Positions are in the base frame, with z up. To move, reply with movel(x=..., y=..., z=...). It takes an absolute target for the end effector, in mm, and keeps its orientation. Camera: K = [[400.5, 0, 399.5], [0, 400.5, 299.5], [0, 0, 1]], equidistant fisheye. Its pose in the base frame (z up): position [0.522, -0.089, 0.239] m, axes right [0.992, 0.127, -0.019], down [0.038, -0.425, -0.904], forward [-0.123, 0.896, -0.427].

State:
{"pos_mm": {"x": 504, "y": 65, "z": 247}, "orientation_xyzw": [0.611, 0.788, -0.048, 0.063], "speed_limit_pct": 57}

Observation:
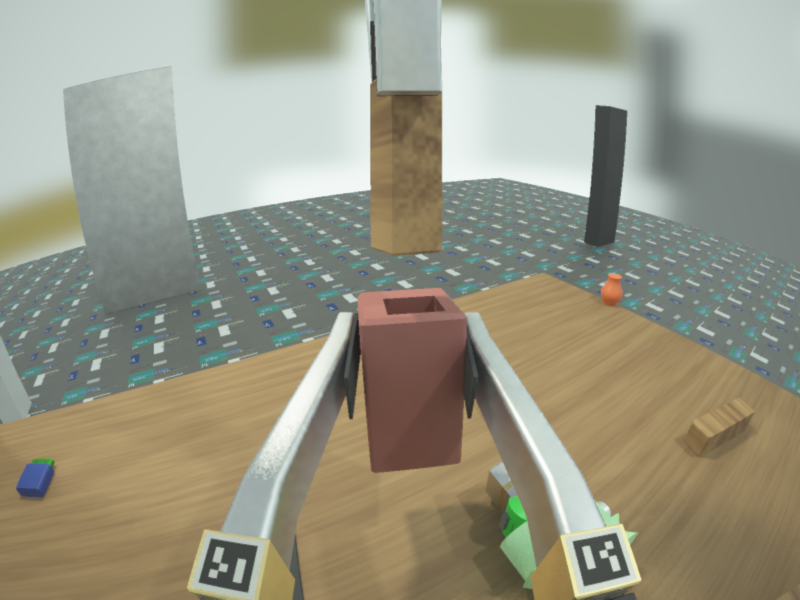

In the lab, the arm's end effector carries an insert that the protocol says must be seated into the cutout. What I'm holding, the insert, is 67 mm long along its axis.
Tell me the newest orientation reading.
[0.611, 0.788, -0.048, 0.063]
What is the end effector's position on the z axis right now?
247 mm
